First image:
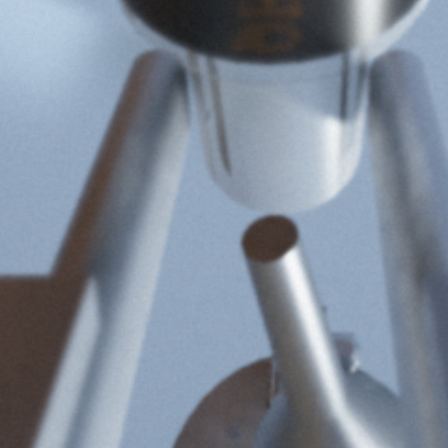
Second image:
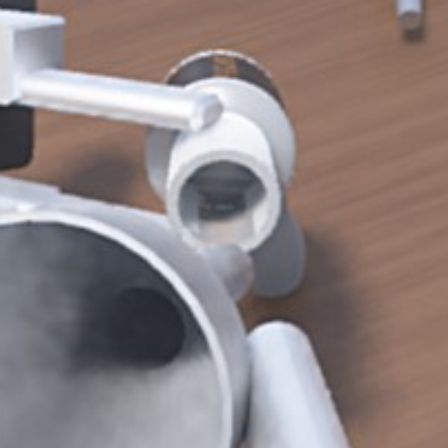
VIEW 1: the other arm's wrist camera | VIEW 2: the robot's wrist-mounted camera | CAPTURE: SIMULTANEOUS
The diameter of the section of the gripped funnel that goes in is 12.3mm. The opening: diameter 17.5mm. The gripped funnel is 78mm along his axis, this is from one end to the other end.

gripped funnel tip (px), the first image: (269,237)
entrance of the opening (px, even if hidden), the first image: (281,142)
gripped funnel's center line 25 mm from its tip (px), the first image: (297,327)
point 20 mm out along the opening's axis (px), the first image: (284,208)
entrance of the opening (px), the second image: (223,203)
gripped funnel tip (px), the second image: (224,271)
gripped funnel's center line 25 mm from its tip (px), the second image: (187,297)
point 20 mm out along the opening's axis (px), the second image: (224,236)
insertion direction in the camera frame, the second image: [0.08, -0.28, 0.96]
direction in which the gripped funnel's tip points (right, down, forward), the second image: [0.31, -0.09, 0.95]
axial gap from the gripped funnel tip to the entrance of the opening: 30.1 mm
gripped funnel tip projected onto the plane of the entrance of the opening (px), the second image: (221,216)
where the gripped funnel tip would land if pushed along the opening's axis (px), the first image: (263,142)

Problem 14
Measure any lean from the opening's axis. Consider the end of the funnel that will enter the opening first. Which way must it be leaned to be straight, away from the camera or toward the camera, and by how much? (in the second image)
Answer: Toward the camera, 12°

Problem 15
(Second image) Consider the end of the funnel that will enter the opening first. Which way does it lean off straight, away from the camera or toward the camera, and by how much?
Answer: Away from the camera, 12°

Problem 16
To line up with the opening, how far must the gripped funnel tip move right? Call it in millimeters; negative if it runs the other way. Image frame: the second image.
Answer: 0.4

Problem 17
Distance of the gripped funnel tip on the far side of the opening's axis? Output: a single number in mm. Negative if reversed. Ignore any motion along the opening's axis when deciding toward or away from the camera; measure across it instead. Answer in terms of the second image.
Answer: 2.6

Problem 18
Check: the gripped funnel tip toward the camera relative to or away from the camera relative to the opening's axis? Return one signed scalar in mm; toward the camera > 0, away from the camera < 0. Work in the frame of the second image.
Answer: -2.6

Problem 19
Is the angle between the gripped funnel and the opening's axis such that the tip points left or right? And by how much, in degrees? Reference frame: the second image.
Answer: right, 13°
